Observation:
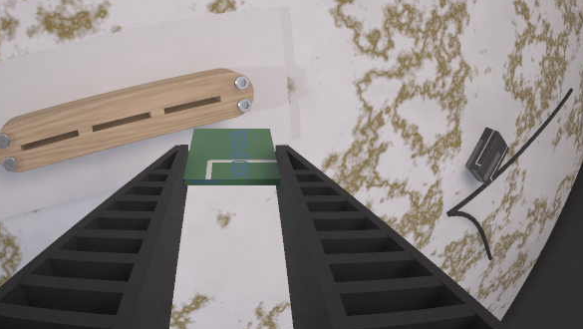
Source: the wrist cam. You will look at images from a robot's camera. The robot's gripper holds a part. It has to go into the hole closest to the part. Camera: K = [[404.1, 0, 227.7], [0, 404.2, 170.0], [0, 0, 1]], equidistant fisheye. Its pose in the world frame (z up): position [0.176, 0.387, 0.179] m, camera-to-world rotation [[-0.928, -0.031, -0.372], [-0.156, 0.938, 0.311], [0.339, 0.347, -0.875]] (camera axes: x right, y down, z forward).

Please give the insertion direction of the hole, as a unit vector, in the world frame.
[0.00, 0.00, -1.00]
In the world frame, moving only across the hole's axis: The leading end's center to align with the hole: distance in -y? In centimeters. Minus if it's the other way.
-0.04
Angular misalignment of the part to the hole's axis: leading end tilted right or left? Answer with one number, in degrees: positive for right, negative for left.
+20
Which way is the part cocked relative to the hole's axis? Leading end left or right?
Right
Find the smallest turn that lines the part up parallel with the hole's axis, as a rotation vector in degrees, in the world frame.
[10, -19, 0]
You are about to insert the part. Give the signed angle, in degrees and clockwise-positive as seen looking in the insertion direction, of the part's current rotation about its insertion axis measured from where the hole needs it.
+7°
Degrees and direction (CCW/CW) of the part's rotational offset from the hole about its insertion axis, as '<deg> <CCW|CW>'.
7 CW
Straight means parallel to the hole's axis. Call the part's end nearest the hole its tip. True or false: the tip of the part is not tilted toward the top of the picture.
False
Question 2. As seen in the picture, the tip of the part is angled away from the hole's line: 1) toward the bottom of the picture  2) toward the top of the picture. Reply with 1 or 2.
2
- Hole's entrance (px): (193, 105)
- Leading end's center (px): (232, 131)
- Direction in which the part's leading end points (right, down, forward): [0.01, -0.48, 0.88]
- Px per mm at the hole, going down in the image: 2.4
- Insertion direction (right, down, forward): [-0.34, -0.35, 0.87]
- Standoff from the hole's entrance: 4.31 cm
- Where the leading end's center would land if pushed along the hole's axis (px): (195, 104)
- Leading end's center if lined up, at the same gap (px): (228, 132)
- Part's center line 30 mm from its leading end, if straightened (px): (273, 162)
